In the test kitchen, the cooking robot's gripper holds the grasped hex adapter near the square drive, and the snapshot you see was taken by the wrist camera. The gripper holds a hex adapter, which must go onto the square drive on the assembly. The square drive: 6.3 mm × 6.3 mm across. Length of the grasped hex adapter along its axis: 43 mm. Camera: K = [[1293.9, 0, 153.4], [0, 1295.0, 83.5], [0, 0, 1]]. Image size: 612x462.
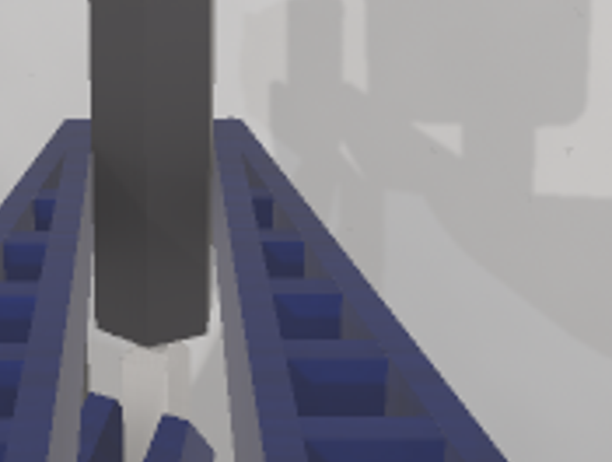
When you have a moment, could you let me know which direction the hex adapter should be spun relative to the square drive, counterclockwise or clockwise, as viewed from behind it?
Clockwise
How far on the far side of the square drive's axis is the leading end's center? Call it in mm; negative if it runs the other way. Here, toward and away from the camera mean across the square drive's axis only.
-2.8
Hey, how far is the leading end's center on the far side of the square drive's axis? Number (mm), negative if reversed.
-2.8
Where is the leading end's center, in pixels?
(154, 317)
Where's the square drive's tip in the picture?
(155, 343)
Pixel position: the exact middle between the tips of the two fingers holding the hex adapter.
(153, 164)
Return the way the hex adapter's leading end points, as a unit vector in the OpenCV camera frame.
[0.00, 0.95, 0.32]
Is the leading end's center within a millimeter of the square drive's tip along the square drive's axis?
no
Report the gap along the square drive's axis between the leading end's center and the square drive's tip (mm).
5.3 mm
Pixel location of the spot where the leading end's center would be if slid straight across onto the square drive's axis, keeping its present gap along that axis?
(154, 304)
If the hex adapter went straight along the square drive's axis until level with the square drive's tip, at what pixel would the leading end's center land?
(155, 356)
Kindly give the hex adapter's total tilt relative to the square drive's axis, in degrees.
2 degrees
